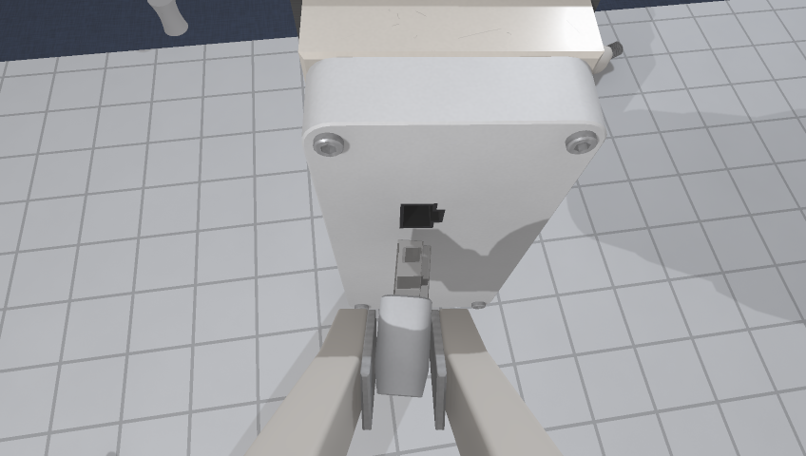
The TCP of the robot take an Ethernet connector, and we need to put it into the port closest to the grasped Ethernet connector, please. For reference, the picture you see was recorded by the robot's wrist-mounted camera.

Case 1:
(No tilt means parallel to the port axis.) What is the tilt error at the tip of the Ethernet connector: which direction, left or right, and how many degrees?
Right, 6°
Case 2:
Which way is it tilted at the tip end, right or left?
right
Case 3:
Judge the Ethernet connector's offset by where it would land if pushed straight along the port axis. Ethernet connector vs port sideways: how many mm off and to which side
2 mm, left
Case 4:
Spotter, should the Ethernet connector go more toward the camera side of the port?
Yes
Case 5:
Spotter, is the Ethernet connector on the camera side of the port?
No
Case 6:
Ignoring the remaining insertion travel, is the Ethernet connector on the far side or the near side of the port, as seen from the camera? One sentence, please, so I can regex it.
It is on the far side.
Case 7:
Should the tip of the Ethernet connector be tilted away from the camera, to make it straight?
Yes
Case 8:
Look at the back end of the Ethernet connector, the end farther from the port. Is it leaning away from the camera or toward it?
Away
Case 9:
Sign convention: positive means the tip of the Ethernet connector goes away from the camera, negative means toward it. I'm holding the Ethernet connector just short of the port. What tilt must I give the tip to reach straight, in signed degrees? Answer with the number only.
4
